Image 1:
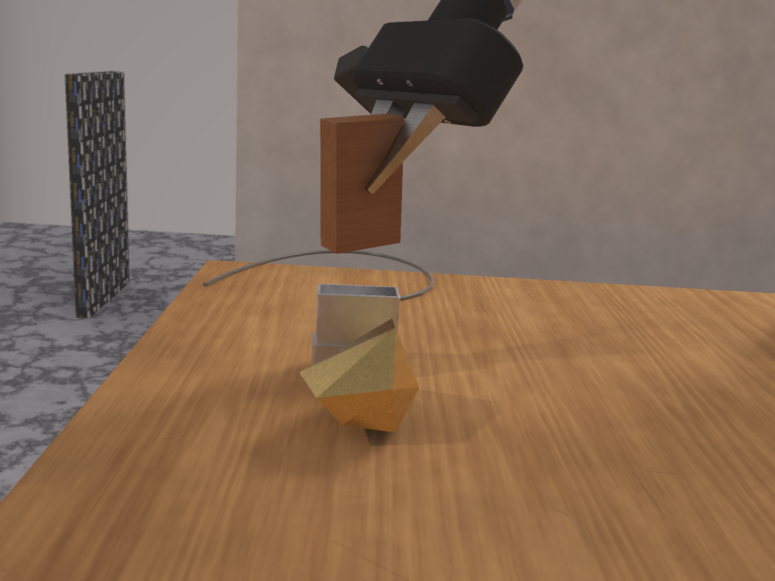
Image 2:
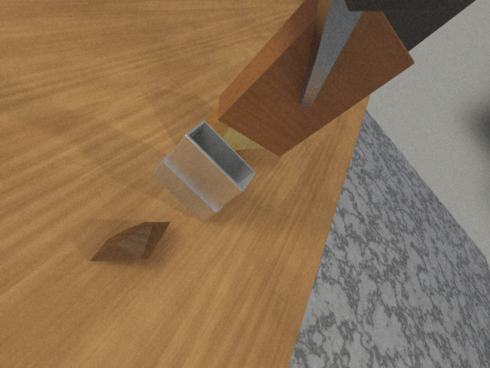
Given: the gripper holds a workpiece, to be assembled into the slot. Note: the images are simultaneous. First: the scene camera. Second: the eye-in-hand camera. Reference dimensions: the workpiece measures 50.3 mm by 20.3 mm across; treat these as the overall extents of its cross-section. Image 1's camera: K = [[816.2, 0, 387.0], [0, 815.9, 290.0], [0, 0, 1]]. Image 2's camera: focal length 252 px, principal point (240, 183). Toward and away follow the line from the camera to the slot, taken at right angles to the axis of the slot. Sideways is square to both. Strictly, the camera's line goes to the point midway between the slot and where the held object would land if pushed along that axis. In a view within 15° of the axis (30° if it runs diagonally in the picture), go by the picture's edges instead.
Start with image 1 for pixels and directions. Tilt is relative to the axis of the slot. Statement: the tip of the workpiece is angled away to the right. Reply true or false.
true

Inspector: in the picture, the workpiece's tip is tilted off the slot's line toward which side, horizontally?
Right

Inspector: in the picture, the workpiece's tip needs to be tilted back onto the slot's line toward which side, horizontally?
Left

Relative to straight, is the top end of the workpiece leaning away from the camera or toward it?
It leans 4 degrees toward the camera.

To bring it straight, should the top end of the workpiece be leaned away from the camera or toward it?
Lean it 4 degrees away from the camera.
